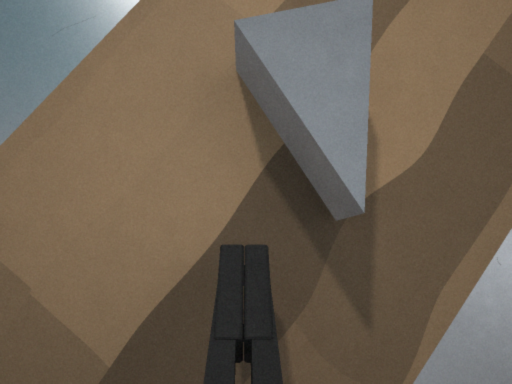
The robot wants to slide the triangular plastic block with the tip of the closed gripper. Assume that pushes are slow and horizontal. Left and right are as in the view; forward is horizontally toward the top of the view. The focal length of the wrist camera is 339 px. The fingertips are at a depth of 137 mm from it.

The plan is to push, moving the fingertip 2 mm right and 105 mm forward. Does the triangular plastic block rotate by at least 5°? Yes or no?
Yes

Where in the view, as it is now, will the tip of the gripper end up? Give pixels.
(249, 22)

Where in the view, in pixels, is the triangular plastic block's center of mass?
(313, 93)

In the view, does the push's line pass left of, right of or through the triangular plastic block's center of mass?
Left of it

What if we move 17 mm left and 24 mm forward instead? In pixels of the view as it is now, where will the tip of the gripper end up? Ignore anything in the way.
(202, 198)
